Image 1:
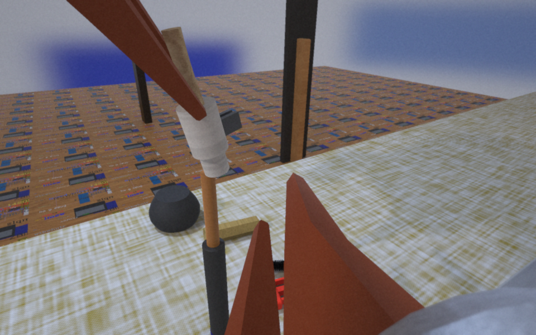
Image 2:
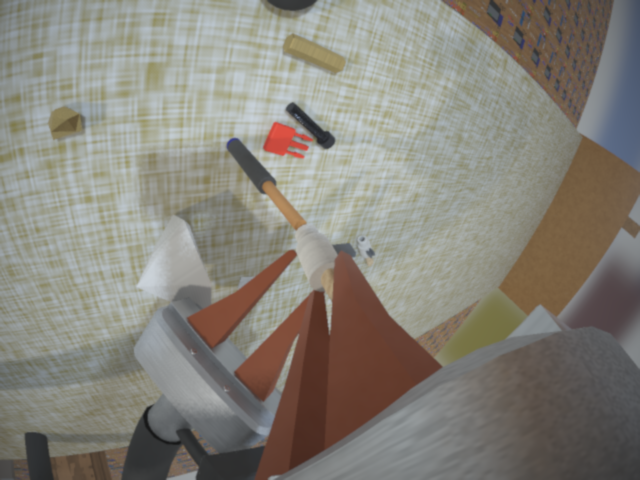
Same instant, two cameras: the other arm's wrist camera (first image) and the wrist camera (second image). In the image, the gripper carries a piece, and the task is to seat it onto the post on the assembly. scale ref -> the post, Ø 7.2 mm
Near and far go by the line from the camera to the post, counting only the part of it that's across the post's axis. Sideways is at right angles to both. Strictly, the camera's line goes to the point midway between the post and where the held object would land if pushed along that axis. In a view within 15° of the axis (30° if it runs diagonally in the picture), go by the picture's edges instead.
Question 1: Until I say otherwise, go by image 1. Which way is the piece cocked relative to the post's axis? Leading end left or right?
right
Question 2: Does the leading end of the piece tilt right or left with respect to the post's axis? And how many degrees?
right, 13°
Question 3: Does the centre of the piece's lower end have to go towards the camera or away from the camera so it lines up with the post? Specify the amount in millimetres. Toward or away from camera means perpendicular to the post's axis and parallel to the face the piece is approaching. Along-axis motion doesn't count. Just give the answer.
away, 3 mm
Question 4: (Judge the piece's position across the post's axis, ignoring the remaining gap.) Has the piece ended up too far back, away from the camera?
No
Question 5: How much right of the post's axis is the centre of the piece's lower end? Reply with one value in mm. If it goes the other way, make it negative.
5
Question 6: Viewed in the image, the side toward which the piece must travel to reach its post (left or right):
Left
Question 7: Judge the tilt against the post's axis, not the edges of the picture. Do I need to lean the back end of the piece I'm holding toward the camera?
No.
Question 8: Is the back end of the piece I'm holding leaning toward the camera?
Yes.
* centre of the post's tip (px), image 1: [207, 172]
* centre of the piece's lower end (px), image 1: [217, 170]
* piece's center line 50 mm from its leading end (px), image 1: [183, 67]
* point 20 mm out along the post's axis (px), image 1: [204, 134]
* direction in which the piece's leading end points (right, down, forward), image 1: [0.18, 0.83, 0.52]
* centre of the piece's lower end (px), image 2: [306, 233]
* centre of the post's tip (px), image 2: [300, 225]
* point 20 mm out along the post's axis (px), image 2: [320, 249]
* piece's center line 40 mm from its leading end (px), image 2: [332, 286]
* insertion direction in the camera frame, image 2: [-0.50, -0.59, 0.63]
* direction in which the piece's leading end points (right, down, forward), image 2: [-0.31, -0.58, 0.75]
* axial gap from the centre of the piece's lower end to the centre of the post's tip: 2 mm
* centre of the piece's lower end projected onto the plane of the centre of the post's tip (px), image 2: [304, 231]
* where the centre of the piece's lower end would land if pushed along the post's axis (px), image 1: [217, 174]
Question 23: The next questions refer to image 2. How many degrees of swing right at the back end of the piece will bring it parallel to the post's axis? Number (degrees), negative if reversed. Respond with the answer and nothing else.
8
